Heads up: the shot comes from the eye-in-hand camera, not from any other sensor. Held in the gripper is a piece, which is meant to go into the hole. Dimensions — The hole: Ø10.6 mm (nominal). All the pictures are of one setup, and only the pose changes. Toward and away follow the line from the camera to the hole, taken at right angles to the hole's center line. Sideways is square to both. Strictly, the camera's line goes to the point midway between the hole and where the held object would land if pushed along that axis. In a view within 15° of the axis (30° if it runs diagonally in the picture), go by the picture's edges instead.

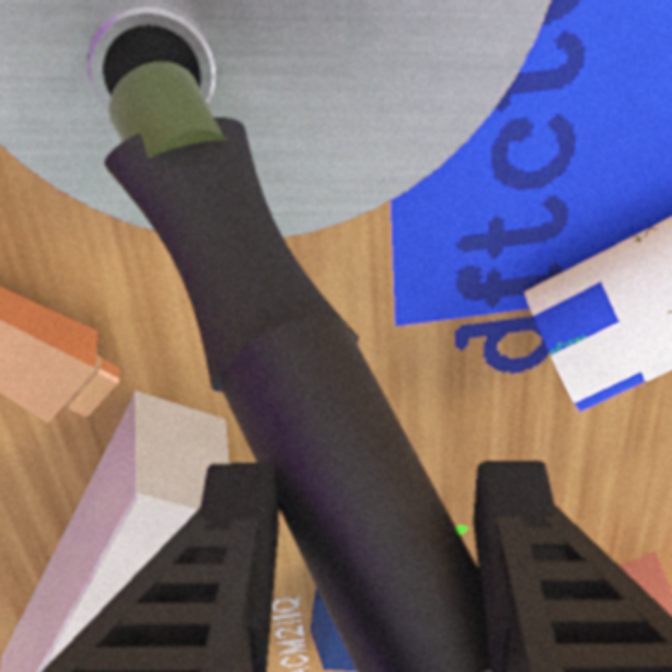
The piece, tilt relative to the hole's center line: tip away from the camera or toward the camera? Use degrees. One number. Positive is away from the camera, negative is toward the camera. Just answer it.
-18
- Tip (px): (152, 99)
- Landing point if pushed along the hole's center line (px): (151, 74)

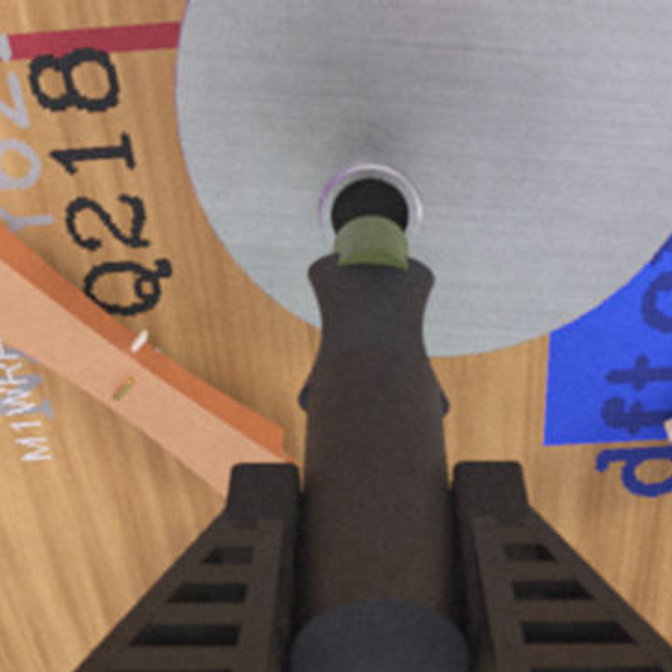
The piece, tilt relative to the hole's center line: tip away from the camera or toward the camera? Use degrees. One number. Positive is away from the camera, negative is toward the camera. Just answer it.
0
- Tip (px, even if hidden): (370, 252)
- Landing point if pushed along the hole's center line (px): (369, 216)

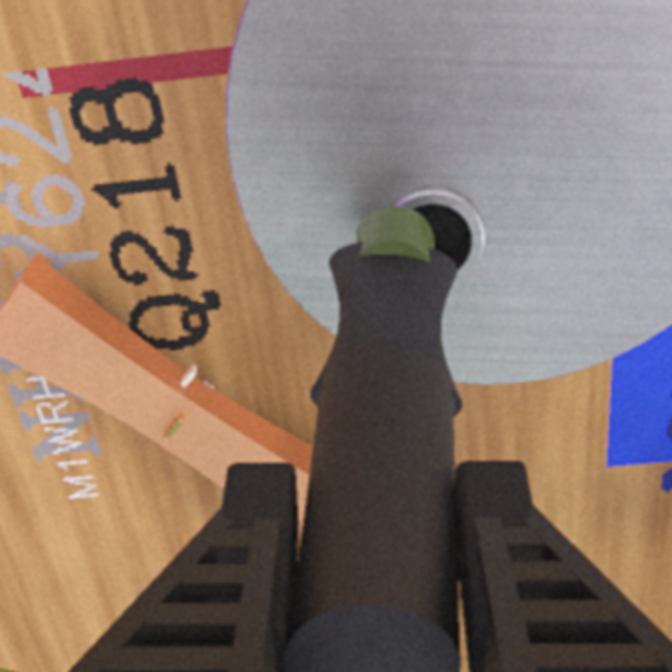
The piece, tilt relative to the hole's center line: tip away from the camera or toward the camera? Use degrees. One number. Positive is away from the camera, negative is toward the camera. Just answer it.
-1
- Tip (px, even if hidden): (394, 241)
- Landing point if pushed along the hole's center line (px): (393, 233)

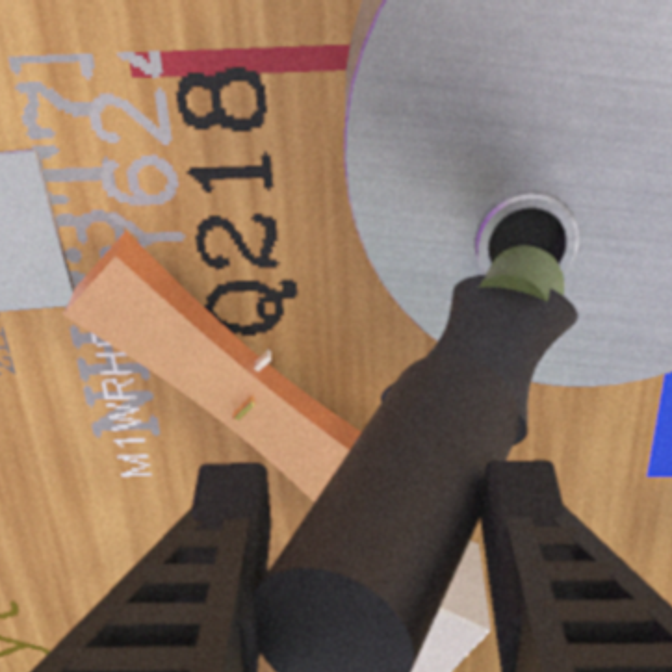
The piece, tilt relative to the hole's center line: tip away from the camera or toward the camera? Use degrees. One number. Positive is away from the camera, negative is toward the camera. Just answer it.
9
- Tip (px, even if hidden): (526, 282)
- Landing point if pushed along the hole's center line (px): (516, 245)

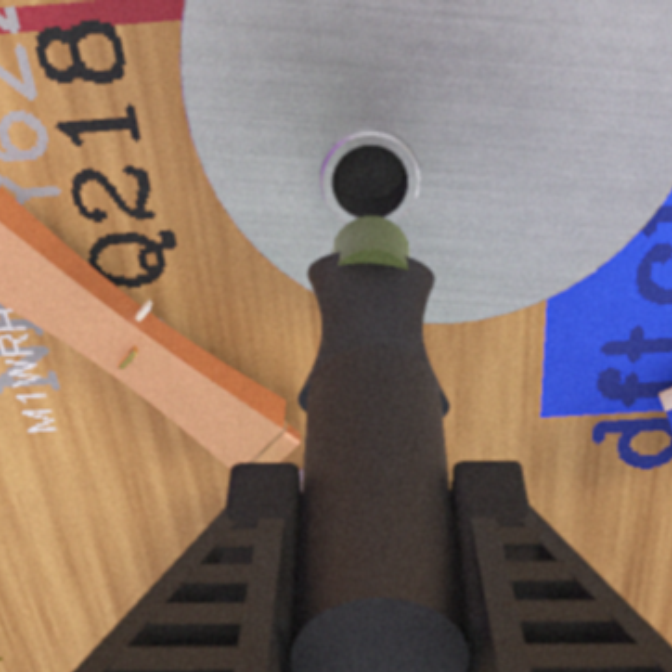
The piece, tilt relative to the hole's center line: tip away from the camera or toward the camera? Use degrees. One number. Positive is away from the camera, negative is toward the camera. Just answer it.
0
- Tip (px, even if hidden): (370, 252)
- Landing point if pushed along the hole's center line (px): (369, 197)

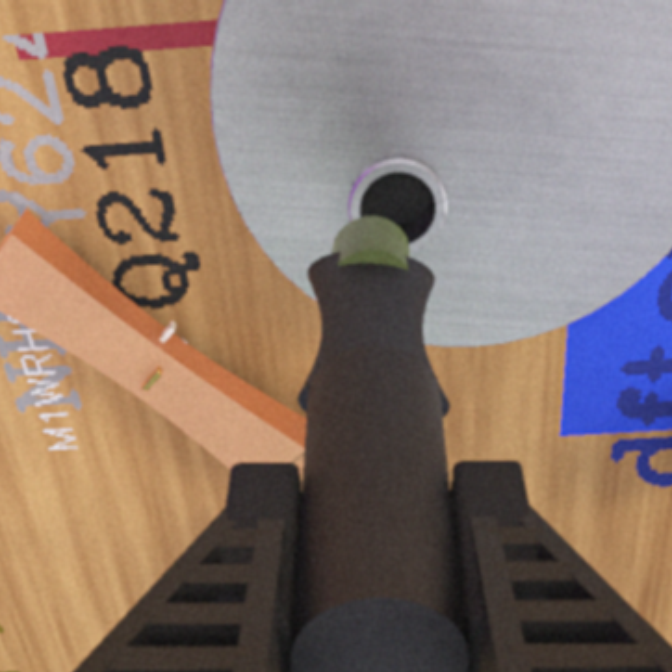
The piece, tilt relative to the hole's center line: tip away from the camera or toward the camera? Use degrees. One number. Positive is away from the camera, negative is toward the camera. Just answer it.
0
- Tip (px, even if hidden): (370, 252)
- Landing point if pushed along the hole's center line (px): (369, 202)

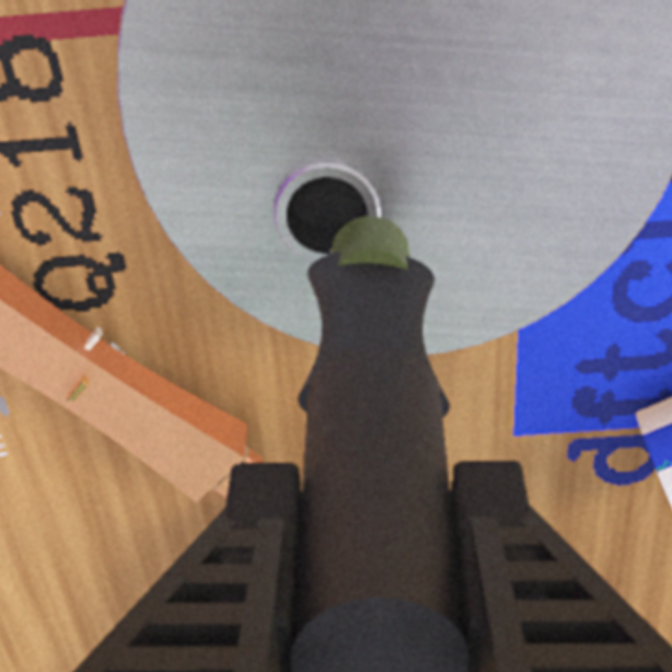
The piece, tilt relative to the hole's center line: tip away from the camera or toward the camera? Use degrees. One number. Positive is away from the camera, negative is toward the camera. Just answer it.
3
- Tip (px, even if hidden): (370, 252)
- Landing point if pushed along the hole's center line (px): (369, 233)
